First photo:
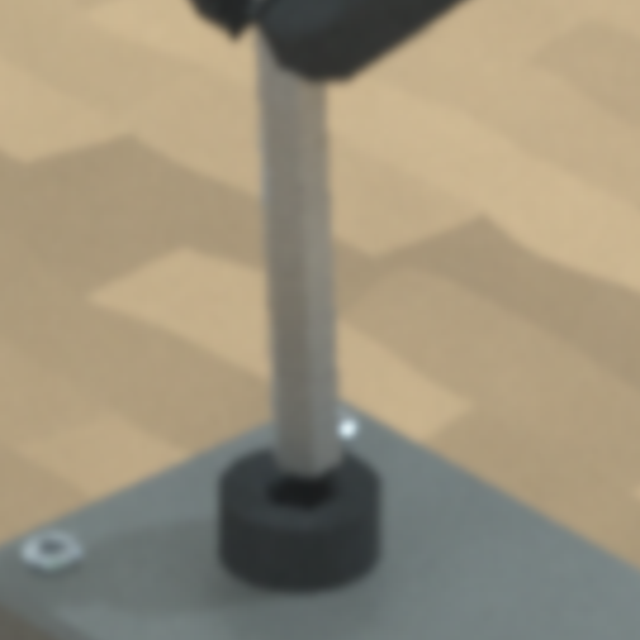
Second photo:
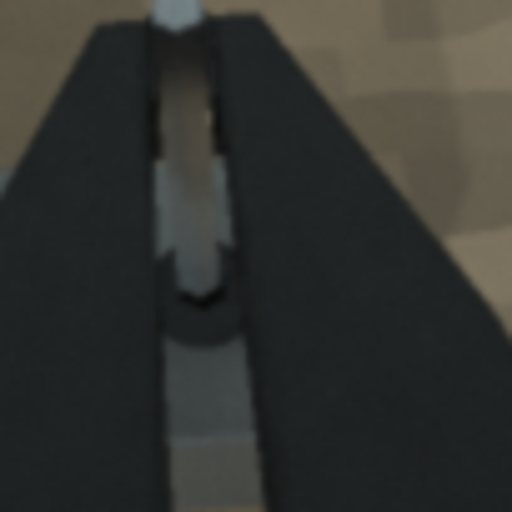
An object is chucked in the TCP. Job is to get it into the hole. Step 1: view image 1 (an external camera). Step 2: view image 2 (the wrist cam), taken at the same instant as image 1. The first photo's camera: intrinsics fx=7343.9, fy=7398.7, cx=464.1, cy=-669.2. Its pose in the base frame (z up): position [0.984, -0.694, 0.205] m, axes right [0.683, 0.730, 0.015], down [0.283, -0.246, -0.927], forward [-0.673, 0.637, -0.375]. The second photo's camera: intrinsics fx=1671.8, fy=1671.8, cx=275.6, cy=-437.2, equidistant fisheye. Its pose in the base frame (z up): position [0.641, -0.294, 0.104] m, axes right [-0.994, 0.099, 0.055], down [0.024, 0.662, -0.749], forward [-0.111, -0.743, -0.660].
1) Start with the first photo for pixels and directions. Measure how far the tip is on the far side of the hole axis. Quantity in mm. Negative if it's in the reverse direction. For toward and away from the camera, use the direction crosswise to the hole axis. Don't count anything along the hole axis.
-0.3
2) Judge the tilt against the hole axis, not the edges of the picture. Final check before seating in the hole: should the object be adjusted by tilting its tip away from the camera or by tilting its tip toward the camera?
It should be adjusted by tilting its tip 6° toward the camera.
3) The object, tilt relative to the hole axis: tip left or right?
Right
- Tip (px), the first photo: (307, 457)
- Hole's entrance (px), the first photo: (299, 486)
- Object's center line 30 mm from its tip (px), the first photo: (292, 119)
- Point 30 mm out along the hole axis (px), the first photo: (302, 126)
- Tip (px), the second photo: (198, 277)
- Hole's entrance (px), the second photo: (203, 285)
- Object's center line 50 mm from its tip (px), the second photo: (177, 14)
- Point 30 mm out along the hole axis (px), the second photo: (208, 168)
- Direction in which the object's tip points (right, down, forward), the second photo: [0.00, 0.81, 0.59]
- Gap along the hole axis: 2.6 mm
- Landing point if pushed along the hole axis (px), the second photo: (198, 286)
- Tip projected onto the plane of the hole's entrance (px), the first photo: (307, 488)
